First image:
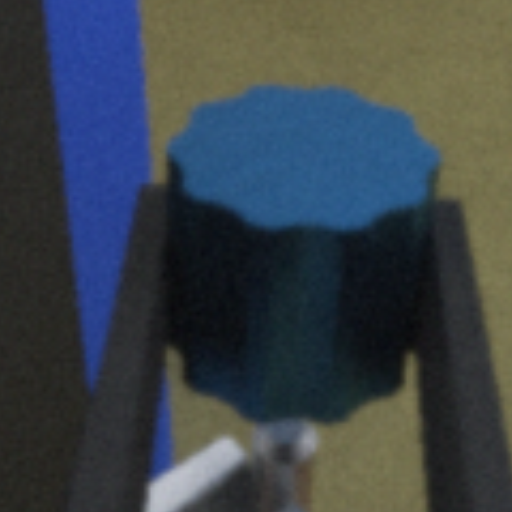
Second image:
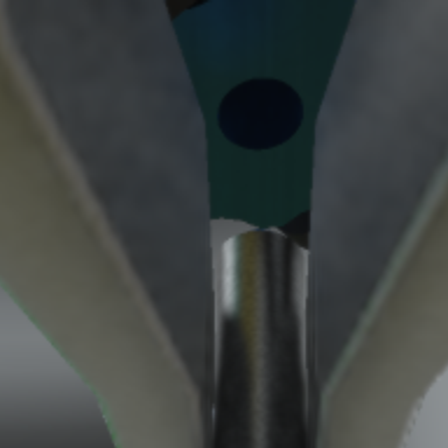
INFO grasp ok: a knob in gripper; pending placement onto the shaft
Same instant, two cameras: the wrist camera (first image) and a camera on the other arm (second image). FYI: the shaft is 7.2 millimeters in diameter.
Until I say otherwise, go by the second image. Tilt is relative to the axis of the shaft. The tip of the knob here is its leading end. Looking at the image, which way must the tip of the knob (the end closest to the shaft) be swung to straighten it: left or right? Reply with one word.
left

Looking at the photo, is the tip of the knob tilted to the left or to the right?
To the right.

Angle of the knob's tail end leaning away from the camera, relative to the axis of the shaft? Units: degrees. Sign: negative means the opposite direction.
4.3

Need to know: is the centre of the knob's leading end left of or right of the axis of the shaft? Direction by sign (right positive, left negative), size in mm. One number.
0.0
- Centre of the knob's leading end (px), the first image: [292, 338]
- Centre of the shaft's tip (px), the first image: [285, 429]
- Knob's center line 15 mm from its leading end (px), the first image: [300, 220]
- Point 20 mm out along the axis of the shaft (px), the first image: [295, 301]
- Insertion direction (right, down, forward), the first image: [-0.07, 0.79, 0.61]
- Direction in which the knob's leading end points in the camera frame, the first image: [-0.06, 0.85, 0.52]
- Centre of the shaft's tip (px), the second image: [260, 246]
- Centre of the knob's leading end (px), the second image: [260, 114]
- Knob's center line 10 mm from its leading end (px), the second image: [250, 37]
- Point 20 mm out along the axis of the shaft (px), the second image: [260, 67]
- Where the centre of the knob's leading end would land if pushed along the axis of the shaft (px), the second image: [260, 246]
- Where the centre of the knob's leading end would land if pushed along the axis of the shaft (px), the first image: [285, 429]

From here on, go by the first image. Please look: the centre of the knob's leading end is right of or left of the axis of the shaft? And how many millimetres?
0.0 mm
